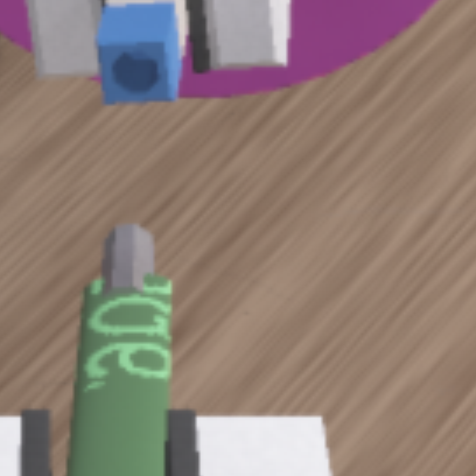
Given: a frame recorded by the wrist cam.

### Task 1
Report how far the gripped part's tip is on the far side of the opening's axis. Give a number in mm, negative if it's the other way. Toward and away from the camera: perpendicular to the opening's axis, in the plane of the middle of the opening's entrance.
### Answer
+2.6

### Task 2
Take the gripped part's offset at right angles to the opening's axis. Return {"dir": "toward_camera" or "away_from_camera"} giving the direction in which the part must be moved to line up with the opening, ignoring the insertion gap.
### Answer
{"dir": "toward_camera"}

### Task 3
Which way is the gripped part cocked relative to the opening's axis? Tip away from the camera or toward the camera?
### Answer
Away

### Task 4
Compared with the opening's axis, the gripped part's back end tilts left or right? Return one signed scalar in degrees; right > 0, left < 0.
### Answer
+3

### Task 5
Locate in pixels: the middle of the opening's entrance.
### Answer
(135, 72)

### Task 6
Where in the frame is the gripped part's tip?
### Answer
(129, 244)

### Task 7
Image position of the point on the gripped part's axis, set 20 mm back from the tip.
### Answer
(121, 382)

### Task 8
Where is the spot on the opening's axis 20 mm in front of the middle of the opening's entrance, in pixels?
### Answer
(113, 178)

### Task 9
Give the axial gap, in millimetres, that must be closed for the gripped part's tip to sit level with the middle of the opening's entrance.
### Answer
25.4 mm

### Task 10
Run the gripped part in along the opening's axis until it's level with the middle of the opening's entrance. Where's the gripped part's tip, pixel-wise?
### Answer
(155, 101)

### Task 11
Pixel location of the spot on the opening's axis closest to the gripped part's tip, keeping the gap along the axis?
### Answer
(106, 211)

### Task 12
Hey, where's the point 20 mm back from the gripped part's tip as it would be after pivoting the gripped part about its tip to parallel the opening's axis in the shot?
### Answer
(102, 391)
